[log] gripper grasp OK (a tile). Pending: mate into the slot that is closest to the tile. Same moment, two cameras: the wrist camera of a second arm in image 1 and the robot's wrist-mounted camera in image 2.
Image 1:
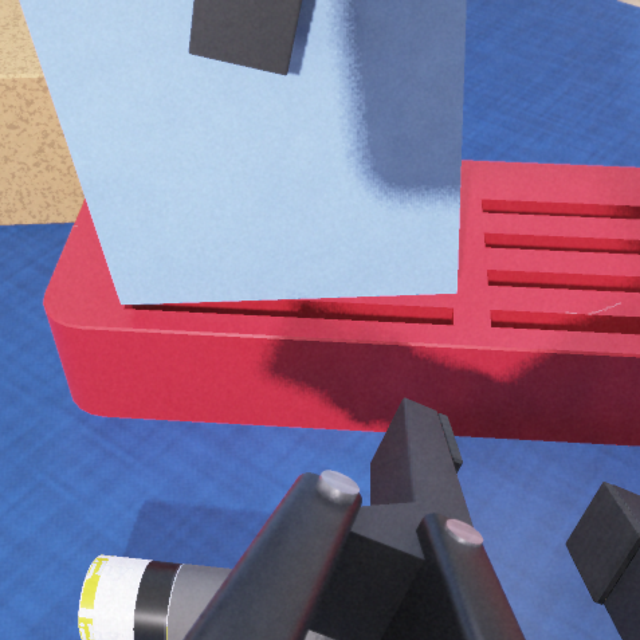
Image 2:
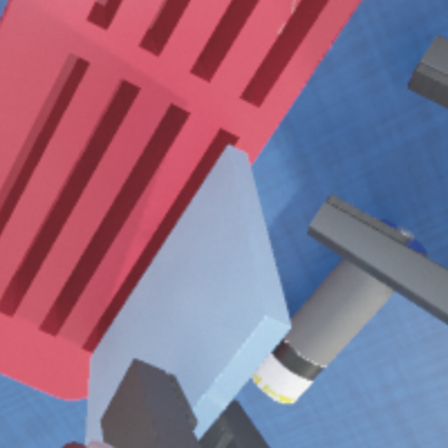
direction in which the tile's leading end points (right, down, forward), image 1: [0.09, 0.67, 0.74]
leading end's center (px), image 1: (287, 292)

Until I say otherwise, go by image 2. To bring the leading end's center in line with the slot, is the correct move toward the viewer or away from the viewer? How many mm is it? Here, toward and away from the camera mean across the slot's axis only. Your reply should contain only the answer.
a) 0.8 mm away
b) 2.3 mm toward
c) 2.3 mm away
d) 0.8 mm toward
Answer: d

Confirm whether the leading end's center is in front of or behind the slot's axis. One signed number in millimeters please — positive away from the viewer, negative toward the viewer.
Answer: 0.8
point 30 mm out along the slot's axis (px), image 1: (283, 168)

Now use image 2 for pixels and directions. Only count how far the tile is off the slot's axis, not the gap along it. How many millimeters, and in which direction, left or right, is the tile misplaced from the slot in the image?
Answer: 1.1 mm, right

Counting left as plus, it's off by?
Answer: -1.1 mm
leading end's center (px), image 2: (161, 264)

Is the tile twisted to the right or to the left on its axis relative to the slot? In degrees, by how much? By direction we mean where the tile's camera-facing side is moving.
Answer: left, 1.4°

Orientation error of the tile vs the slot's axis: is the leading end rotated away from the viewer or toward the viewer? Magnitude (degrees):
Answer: toward, 3.8°
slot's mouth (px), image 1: (288, 308)
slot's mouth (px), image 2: (154, 251)
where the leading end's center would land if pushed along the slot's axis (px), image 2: (159, 253)
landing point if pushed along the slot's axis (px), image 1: (287, 313)
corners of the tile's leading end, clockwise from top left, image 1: (125, 290), (455, 278), (457, 294), (121, 305)
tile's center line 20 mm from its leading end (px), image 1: (272, 198)
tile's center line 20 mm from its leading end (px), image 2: (164, 317)

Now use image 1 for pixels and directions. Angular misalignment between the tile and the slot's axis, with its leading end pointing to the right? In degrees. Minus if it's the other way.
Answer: 5.0

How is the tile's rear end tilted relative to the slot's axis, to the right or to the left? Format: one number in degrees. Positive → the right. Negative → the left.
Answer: -5.0

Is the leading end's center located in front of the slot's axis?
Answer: yes

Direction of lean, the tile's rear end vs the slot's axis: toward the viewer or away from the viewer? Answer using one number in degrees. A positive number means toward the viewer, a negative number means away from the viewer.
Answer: -0.8
